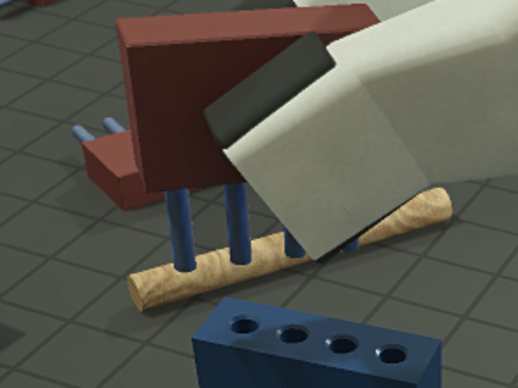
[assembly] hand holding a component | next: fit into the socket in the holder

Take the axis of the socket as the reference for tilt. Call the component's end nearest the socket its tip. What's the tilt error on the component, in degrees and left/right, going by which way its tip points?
2° left
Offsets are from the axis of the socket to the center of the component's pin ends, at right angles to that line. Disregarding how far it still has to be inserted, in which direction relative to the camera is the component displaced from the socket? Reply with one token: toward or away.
away
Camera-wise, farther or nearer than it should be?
Farther
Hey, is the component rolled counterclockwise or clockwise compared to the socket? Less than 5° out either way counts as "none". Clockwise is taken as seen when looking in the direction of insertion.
counterclockwise
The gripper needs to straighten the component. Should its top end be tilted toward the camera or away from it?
toward
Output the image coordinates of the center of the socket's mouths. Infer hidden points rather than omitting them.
(317, 338)
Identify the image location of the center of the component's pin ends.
(268, 256)
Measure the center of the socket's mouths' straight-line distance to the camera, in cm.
20.0 cm
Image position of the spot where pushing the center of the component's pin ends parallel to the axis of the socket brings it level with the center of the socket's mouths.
(276, 332)
